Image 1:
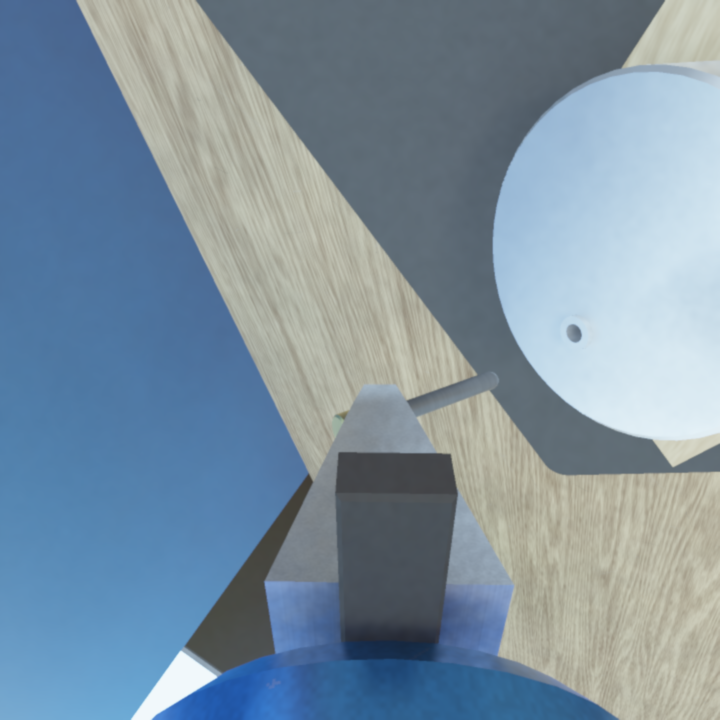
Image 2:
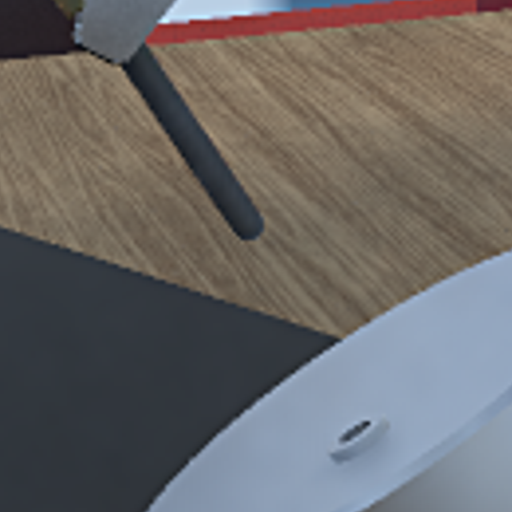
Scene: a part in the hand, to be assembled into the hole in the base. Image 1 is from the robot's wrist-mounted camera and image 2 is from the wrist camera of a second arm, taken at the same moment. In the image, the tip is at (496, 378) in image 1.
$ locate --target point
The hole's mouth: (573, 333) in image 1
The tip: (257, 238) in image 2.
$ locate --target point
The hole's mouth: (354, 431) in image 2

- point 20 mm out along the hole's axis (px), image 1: (522, 351)
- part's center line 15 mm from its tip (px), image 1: (450, 394)
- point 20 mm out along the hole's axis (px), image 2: (280, 323)
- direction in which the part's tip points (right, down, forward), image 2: [0.54, 0.79, 0.30]
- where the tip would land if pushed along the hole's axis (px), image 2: (380, 419)
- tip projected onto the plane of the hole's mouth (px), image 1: (583, 346)

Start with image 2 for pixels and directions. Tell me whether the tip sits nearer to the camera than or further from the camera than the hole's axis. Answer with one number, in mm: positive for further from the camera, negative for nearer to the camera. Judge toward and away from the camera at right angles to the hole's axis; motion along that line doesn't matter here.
-2.1

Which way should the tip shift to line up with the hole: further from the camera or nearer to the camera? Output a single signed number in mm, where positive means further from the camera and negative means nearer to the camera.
2.1
